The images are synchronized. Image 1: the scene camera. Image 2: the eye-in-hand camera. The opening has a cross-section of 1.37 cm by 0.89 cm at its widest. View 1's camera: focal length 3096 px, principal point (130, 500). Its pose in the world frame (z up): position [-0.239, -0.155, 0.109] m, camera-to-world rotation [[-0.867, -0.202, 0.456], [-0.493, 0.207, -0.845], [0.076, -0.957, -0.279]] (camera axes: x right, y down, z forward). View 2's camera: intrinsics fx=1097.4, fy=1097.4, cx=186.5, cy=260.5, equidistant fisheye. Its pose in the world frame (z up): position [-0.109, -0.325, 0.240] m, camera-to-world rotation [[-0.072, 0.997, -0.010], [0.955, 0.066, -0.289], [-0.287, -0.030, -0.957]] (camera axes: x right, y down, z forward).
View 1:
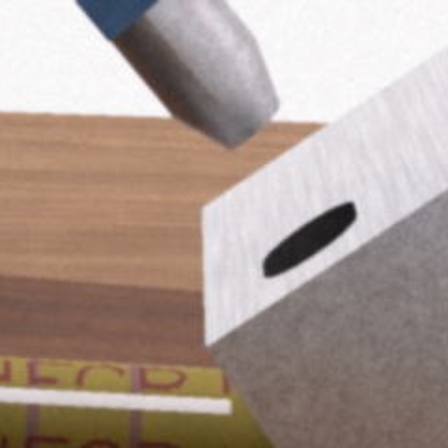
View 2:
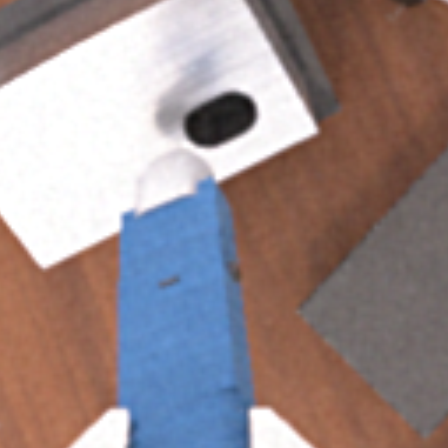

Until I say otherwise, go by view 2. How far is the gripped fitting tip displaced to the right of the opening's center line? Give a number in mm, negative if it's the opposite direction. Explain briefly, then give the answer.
Leading end at (172, 163), opening at (220, 120)
Gap along the axis ≈ 8.6 mm
Pushed straight in, it lands at (172, 140)
Its miss has a component of 50.1 px to the left
Scale that way ≈ 5.84 px/mm
Offset = 50.1 / 5.84 = 8.6 mm
Answer: -8.6

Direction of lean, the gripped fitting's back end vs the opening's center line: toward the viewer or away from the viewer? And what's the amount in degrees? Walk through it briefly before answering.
If it were straight, the gripped fitting would be seen about 28° from end-on
It's seen about 34° from end-on
Its back end leans 34 - 28 = 6° away from the viewer, so its leading end points toward the viewer
Answer: Away, 6 degrees

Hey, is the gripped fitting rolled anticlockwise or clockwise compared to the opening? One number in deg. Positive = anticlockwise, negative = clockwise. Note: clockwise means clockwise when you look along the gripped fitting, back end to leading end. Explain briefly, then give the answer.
Across its leading end, its midline runs from (150, 172) to (194, 154)
Matched to the opening, that would run from (151, 174) to (194, 153)
So it's rolled about 4° clockwise
Answer: -4

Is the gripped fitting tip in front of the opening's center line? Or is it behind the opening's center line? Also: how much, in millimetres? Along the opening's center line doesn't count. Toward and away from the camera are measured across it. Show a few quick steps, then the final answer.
View 2: leading end at (172, 163), opening at (220, 120)
View 1: leading end at (255, 126), opening at (309, 239)
Let g be the gap along the axis, d the offset away from view 2's camera, and s the offset to the right in view 2
s ≈ -8.6 mm
In view 2 it looks 6.2 mm out along the axis: 0.43 g + 0.9 d + 0.05 s = 6.2
In view 1 it looks 10.1 mm out along the axis: 0.98 g + 0.09 d - 0.16 s = 10.1
Solving: g = 8.6 mm, d = 3.3 mm
Answer: Behind, 3.3 mm

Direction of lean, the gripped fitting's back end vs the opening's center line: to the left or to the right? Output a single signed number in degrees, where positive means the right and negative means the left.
1

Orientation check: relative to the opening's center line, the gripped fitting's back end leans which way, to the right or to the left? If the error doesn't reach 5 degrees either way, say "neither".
neither
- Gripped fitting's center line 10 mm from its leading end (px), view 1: (177, 31)
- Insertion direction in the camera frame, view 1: [0.56, 0.80, 0.22]
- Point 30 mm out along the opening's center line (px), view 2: (230, 208)
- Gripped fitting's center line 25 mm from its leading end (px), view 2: (178, 257)
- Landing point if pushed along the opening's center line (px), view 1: (313, 212)
